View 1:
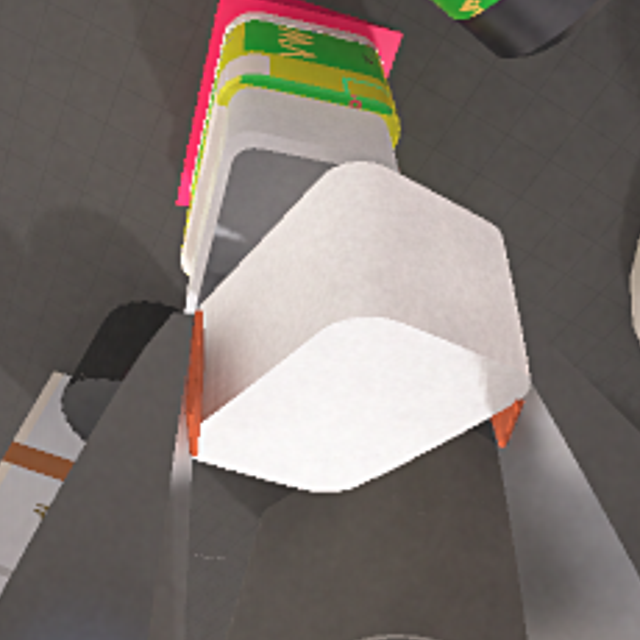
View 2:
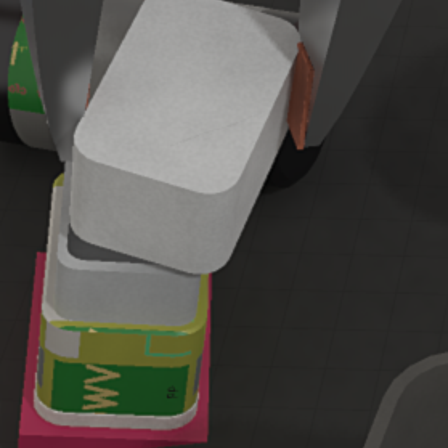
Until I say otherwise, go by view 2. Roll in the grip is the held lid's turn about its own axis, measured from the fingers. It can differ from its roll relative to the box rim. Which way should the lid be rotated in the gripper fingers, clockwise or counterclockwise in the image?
Counterclockwise
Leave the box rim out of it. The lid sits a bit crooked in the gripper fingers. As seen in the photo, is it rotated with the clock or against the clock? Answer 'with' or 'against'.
with
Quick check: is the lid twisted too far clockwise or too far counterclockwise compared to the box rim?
clockwise
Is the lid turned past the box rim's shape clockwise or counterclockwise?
clockwise
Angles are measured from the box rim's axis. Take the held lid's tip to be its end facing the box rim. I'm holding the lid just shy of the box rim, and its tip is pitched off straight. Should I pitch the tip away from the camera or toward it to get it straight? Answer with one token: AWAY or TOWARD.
TOWARD
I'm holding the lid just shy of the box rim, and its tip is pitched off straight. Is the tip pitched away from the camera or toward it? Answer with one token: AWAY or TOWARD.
AWAY
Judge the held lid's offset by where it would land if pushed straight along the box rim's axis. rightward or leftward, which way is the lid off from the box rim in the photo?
rightward
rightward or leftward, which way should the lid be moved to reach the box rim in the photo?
leftward
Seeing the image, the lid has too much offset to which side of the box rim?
The right
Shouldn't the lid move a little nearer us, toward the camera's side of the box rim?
Yes
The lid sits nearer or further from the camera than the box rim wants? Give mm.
Further, 1.9 mm.
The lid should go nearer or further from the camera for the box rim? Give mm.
Nearer, 1.9 mm.
